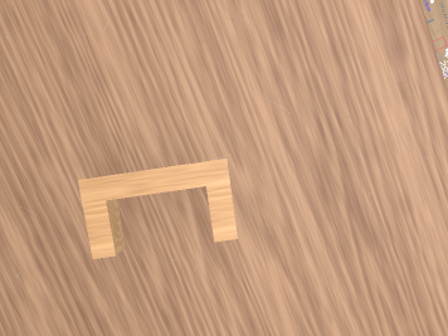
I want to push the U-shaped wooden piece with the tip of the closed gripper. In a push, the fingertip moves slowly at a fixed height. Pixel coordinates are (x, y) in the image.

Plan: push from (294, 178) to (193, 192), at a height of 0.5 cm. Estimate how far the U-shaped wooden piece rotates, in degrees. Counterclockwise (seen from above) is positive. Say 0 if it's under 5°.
0
